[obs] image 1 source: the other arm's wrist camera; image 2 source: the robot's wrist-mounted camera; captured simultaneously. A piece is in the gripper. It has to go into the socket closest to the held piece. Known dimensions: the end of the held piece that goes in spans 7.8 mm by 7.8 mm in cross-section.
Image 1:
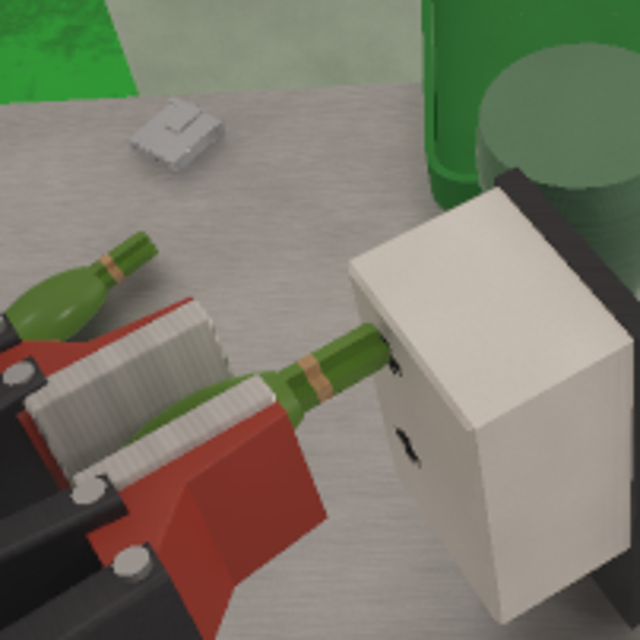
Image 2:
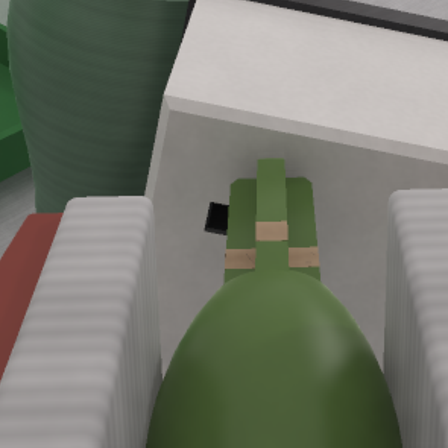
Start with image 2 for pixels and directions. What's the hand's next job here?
Swing the piece's tail end 3.0° to the left, pivoting on its tip. Turn it 12.1° clockwise, as seen from its tail end. Shift the piece 1.8 mm to the left and 5.3 mm further from the camera. Then guide it straight in.
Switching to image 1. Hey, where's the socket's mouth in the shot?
(387, 354)
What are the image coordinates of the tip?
(380, 342)
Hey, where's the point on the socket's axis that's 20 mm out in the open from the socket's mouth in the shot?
(276, 413)
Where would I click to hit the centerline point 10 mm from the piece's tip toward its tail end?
(325, 373)
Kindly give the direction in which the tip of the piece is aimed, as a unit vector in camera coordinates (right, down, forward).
[0.82, -0.47, 0.32]
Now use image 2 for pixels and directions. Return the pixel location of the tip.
(271, 187)
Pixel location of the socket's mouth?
(249, 224)
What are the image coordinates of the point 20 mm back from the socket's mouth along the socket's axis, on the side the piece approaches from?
(231, 386)
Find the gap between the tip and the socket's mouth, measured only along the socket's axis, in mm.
1.2
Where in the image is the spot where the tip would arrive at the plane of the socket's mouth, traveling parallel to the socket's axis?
(271, 180)
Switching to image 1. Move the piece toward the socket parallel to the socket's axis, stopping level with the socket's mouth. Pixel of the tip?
(387, 338)
